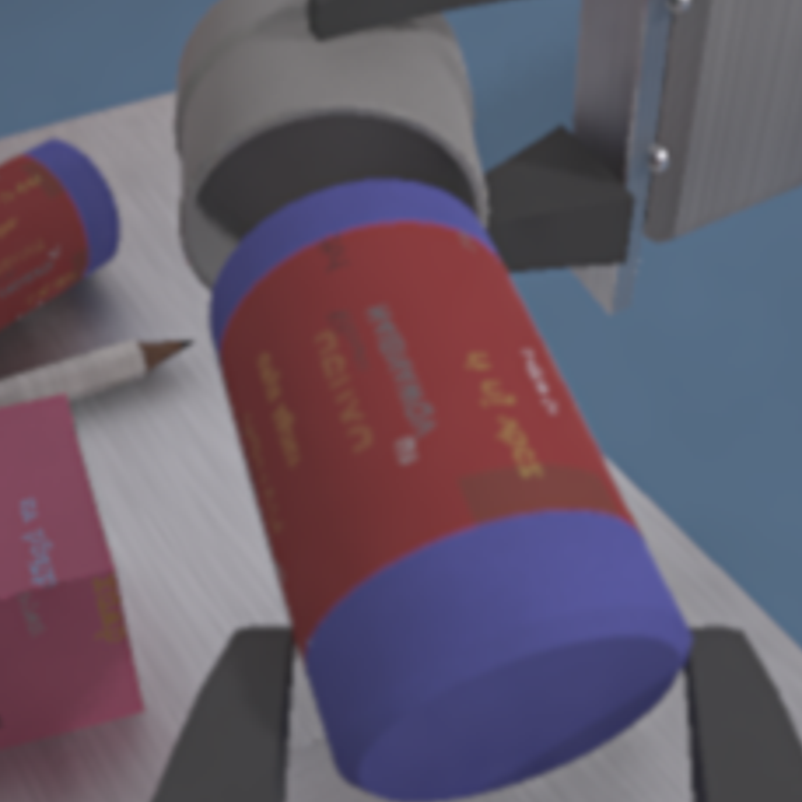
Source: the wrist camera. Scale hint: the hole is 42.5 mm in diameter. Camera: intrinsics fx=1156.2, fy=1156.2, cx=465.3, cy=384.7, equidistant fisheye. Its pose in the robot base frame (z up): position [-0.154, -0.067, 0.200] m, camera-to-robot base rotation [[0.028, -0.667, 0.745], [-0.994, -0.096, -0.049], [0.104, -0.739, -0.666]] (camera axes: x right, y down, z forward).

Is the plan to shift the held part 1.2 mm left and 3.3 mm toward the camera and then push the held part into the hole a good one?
No. That move goes the wrong way. Tilt the held part's rear end 10.7° left, pivoting on its leading end. Shift the held part 1.2 mm left and 3.3 mm away from the camera. Then push it straight in.
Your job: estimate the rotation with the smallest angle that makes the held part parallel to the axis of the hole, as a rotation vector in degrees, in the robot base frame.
[2, -1, -10]
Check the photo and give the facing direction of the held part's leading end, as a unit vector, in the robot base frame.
[0.92, 0.37, 0.11]
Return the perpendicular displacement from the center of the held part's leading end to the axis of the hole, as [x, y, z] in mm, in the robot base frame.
[0.3, 0.9, -3.4]
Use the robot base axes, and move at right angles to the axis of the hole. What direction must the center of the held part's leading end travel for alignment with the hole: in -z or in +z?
-z
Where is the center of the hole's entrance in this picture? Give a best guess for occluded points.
(334, 229)
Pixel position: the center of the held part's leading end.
(348, 286)
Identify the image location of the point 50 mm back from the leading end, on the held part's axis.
(471, 596)
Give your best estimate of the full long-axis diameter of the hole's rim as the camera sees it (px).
289 px
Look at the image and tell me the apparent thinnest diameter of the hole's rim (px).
211 px
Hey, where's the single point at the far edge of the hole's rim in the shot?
(344, 326)
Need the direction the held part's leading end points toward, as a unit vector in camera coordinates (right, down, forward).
[-0.33, -0.73, 0.60]
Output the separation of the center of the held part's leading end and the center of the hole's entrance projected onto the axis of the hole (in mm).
15.1 mm
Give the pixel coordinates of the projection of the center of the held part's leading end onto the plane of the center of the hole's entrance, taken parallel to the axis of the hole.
(340, 212)
